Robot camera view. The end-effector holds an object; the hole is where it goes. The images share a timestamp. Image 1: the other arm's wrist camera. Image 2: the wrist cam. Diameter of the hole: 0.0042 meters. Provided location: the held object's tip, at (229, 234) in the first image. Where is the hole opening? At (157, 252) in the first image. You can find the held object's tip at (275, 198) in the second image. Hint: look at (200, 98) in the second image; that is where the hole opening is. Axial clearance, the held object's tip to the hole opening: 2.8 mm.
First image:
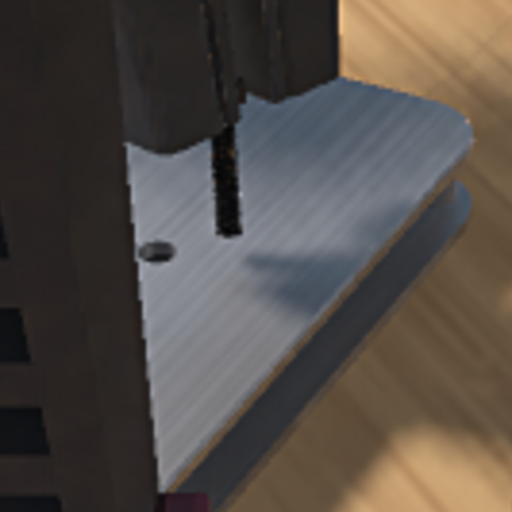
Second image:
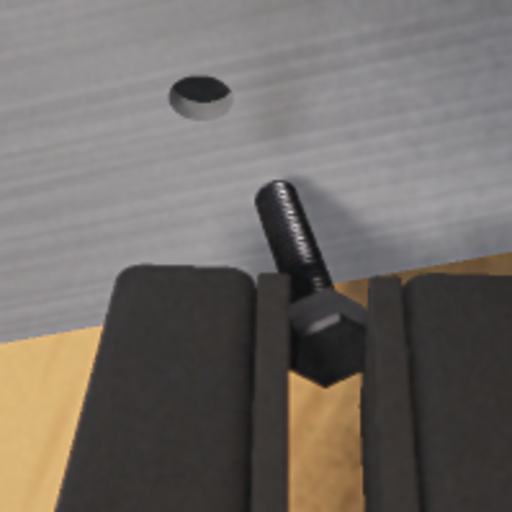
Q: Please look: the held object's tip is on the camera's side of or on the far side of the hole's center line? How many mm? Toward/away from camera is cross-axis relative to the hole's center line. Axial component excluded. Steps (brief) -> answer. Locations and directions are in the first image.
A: The first image: tip at (229, 234), hole at (157, 252)
The second image: tip at (275, 198), hole at (200, 98)
Let g be the gap along the axis, d the offset away from the first image's camera, and s the offset to the right in the first image
s ≈ 7.8 mm
In the first image it looks 1.2 mm out along the axis: 0.83 g + 0.55 d - 0.01 s = 1.2
In the second image it looks 6.2 mm out along the axis: 0.72 g - 0.58 d + 0.39 s = 6.2
Solving: g = 2.8 mm, d = -1.9 mm
Answer: 1.9 mm to the camera's side
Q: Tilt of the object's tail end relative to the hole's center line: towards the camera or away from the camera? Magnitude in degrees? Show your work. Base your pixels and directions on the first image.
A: If it were straight, the object would be seen about 57° from end-on
It's seen about 77° from end-on
Its tail end leans 77 - 57 = 20° away from the camera, so its tip points towards the camera
Answer: 20° away
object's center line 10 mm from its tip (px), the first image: (222, 139)
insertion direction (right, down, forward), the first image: [0.01, 0.69, 0.72]
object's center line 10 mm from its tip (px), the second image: (308, 288)
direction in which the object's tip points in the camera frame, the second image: [-0.18, -0.41, 0.90]
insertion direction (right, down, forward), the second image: [0.04, -0.64, 0.76]
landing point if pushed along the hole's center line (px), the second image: (276, 166)
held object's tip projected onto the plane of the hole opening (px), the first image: (230, 257)
